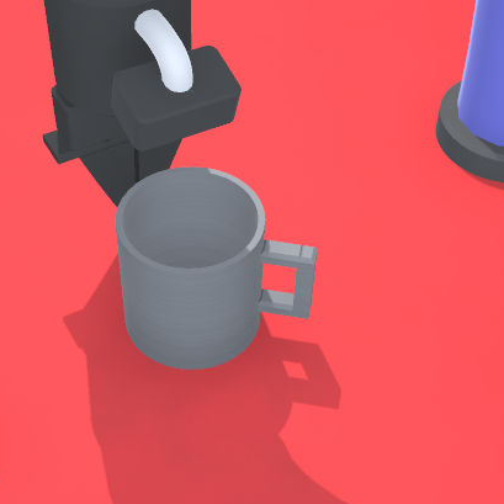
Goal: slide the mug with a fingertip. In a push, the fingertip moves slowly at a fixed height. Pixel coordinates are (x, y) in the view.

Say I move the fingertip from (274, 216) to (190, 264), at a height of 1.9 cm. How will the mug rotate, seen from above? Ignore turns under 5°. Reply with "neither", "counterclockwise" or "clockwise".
counterclockwise
